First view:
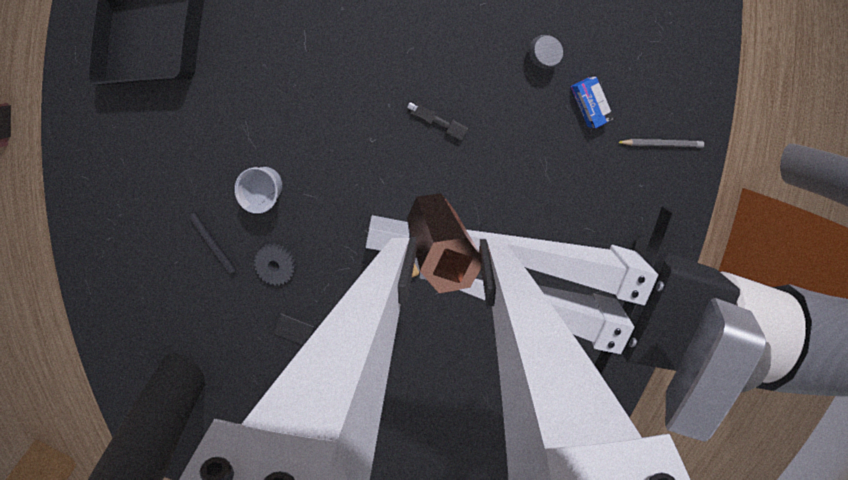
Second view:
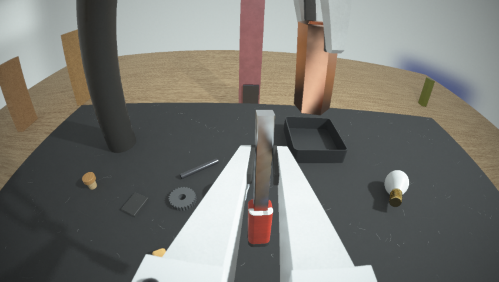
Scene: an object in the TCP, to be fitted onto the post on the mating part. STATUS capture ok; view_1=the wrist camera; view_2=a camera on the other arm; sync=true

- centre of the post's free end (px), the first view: [430, 270]
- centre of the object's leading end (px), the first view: [431, 214]
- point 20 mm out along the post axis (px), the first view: [428, 290]
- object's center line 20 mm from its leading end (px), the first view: [438, 233]
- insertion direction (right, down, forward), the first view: [0.07, -0.33, 0.94]
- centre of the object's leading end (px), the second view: [311, 106]
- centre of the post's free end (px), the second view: [265, 112]
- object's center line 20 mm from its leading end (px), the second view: [315, 73]
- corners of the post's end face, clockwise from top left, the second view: [255, 109], [272, 109], [275, 115], [257, 115]
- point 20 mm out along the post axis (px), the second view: [266, 75]
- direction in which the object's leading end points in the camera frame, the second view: [0.04, 0.78, 0.62]
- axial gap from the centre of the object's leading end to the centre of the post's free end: 3.2 mm
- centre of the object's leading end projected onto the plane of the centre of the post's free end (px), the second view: [311, 111]
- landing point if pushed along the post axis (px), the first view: [431, 212]
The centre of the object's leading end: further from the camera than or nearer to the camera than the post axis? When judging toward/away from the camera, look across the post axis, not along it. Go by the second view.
further
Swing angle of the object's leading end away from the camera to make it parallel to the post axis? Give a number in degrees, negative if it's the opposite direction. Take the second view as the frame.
-12
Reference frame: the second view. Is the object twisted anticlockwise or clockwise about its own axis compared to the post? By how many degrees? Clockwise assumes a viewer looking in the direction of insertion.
clockwise, 19 degrees
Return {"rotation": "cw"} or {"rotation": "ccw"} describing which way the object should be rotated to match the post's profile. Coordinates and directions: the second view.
{"rotation": "ccw"}
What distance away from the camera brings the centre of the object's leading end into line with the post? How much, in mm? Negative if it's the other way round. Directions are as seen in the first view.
26.3
